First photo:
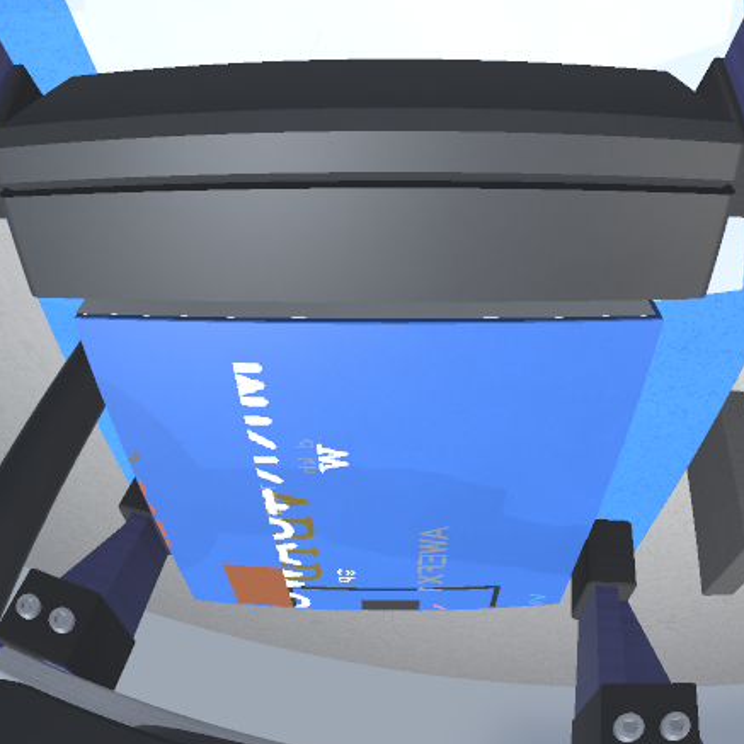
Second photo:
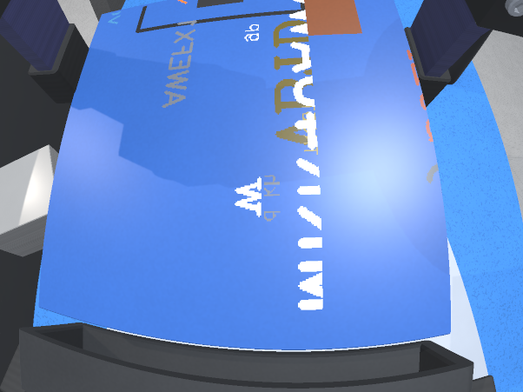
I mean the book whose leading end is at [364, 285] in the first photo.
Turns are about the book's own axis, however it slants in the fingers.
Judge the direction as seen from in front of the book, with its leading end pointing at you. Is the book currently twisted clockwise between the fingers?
no
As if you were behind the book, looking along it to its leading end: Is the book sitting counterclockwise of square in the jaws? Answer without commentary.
no
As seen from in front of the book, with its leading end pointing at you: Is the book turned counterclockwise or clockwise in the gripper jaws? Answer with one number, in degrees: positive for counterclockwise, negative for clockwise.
10
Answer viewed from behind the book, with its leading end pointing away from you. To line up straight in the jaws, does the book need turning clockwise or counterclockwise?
counterclockwise
